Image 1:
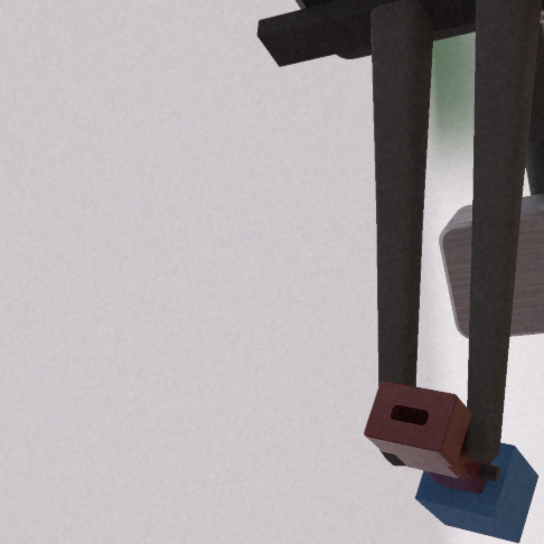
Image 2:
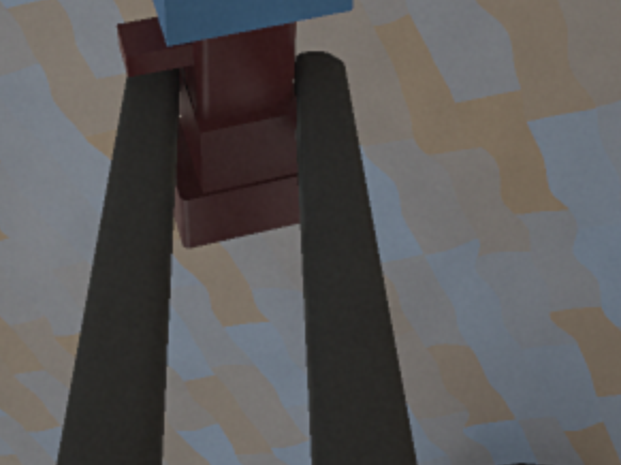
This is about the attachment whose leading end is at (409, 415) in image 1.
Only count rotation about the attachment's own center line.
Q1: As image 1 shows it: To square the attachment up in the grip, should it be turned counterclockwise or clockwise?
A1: Counterclockwise
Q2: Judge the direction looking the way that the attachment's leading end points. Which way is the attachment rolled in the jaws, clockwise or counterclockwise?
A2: Counterclockwise
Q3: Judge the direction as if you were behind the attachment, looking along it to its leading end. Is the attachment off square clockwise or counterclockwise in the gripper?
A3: Counterclockwise
